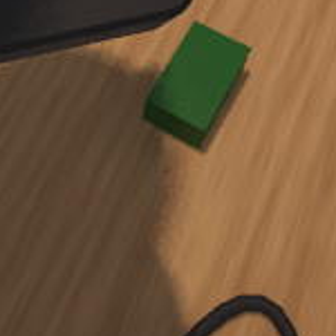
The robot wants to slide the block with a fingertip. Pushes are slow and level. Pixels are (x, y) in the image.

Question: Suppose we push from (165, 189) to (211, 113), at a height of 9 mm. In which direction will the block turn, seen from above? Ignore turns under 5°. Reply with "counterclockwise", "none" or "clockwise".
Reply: counterclockwise
